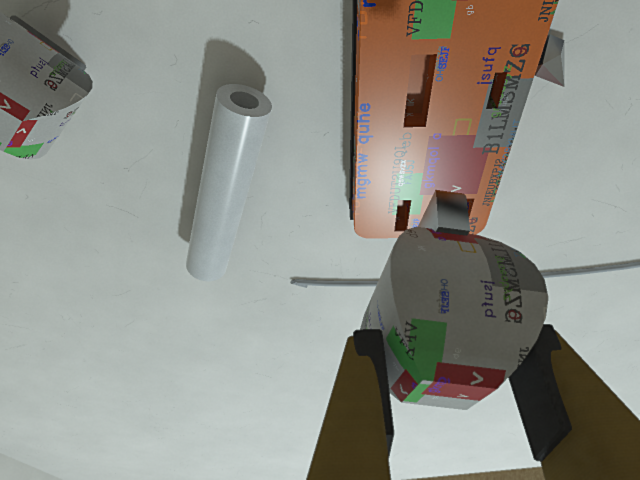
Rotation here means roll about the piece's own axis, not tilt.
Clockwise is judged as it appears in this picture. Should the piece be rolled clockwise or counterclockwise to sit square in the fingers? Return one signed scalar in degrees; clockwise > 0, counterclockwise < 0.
-8

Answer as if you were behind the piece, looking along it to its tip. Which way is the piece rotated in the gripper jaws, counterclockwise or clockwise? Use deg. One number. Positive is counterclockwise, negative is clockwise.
-8
